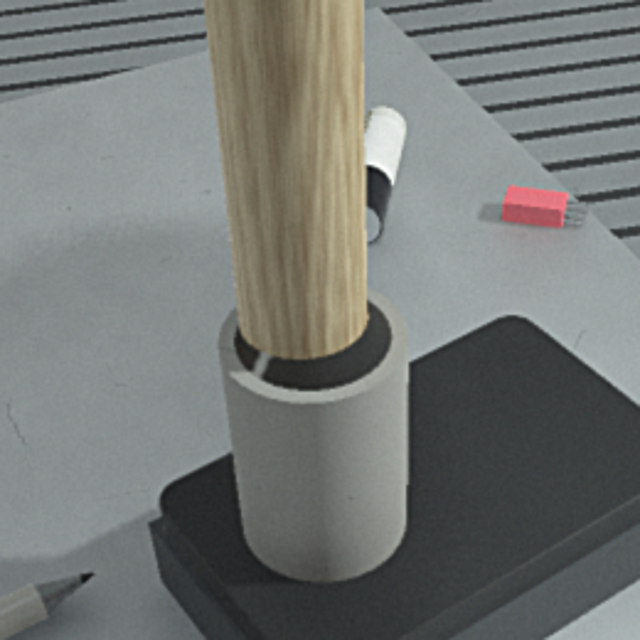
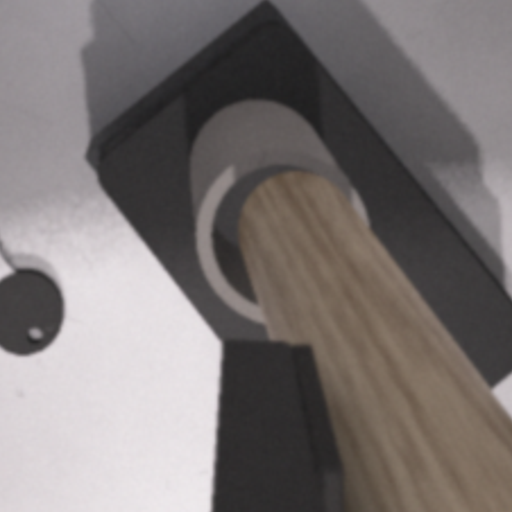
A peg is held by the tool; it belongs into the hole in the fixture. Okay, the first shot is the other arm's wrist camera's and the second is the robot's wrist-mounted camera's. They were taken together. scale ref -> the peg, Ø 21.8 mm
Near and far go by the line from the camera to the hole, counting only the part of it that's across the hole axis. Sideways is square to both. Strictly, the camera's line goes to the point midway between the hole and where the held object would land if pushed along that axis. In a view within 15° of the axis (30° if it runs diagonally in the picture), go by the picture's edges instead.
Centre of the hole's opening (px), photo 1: (312, 337)
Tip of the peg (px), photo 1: (302, 317)
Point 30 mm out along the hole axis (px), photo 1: (303, 183)
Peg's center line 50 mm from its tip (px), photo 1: (285, 29)
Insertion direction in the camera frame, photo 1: [0.04, 0.67, 0.74]
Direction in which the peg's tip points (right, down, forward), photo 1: [0.04, 0.69, 0.72]
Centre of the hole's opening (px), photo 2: (283, 237)
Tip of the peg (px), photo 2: (297, 231)
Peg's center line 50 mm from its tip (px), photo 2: (367, 366)
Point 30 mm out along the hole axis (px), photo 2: (308, 306)
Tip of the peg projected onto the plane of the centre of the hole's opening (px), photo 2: (296, 227)
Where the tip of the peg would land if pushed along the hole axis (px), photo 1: (303, 327)
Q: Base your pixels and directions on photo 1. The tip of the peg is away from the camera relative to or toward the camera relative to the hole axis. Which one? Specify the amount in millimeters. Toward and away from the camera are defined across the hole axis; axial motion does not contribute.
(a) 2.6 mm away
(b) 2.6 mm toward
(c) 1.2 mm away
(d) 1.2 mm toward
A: a
